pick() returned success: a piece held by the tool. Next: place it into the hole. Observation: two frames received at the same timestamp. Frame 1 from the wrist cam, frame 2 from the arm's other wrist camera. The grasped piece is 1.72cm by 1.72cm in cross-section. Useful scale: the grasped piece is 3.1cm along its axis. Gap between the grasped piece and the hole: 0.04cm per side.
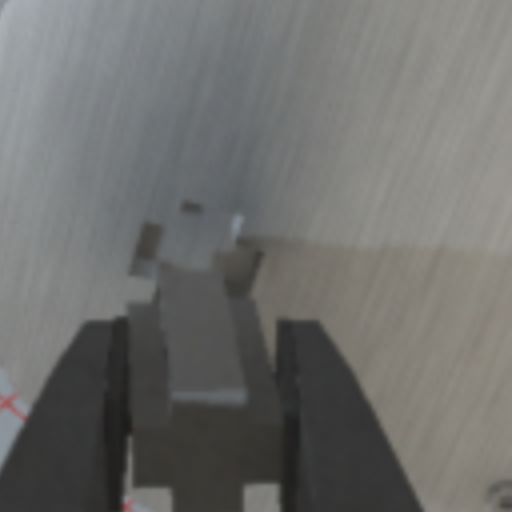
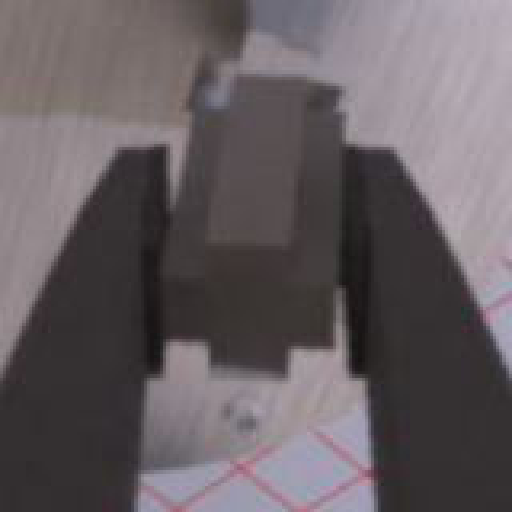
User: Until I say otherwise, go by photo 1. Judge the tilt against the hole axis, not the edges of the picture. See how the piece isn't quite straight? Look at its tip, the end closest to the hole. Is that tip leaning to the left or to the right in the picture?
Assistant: Left
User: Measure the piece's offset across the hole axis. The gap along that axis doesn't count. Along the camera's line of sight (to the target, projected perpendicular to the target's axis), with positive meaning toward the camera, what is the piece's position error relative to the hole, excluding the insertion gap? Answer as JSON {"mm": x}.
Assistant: {"mm": -3.2}
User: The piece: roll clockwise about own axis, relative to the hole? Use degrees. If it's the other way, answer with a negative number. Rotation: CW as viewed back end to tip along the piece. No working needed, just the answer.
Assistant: -16
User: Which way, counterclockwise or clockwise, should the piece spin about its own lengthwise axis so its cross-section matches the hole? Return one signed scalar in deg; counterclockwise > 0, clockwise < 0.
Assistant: -16
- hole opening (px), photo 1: [195, 263]
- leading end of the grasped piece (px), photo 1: [190, 326]
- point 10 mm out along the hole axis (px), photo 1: [196, 295]
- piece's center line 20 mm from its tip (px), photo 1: [201, 406]
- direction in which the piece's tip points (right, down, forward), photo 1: [-0.04, -0.42, 0.91]
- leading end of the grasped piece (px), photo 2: [269, 138]
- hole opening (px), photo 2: [263, 99]
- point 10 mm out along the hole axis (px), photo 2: [263, 146]
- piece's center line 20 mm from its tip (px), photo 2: [256, 247]
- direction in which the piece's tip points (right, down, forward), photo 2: [0.08, -0.55, 0.83]
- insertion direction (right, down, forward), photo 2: [0.01, -0.56, 0.83]
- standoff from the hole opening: 13.2 mm
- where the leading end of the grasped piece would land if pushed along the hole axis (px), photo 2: [270, 77]
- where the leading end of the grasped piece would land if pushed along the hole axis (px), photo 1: [190, 283]
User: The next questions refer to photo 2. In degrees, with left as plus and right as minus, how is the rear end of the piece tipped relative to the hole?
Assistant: +4°
